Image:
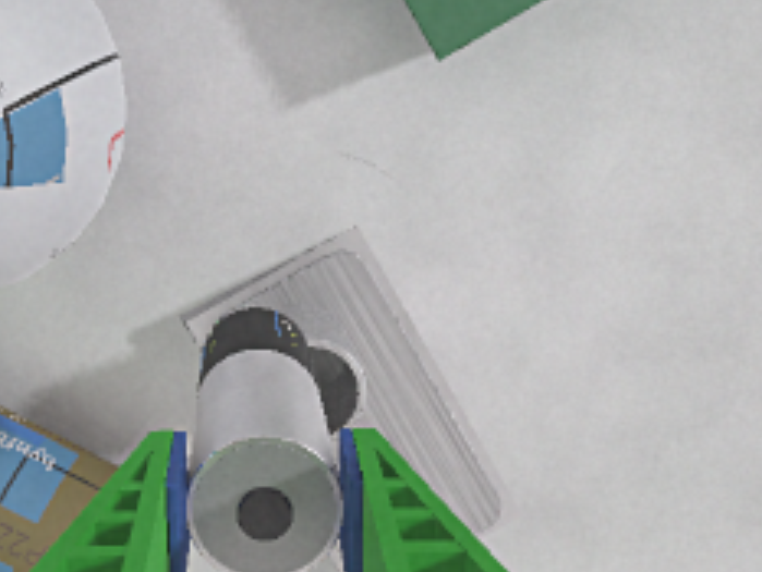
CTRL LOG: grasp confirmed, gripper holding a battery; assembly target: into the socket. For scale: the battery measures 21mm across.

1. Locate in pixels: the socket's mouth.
(310, 393)
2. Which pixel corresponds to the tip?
(255, 359)
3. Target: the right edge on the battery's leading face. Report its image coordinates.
(309, 351)
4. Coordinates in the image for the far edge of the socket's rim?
(316, 439)
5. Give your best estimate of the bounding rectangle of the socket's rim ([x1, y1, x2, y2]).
[261, 347, 358, 439]
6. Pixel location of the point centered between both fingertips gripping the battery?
(263, 484)
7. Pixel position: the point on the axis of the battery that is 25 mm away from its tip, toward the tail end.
(258, 400)
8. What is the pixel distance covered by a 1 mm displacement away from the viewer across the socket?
4.2
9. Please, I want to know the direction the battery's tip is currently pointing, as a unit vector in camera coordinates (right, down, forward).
[0.00, -0.23, 0.97]
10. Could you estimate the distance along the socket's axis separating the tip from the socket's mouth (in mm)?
29.1
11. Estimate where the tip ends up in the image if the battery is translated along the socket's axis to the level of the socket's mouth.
(253, 321)
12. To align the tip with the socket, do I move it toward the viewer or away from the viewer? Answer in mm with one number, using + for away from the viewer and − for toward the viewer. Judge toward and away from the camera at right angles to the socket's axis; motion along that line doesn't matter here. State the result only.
+18.3
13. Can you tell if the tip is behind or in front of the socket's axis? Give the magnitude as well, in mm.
18.3 mm in front
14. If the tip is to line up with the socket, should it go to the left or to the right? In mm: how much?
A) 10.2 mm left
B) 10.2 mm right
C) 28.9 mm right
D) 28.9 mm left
B
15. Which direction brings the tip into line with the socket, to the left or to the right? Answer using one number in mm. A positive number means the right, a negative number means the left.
+10.2
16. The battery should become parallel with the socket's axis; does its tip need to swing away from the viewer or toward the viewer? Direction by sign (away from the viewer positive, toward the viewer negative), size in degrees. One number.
0
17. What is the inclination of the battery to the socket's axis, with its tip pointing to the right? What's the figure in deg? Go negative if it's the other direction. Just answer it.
0
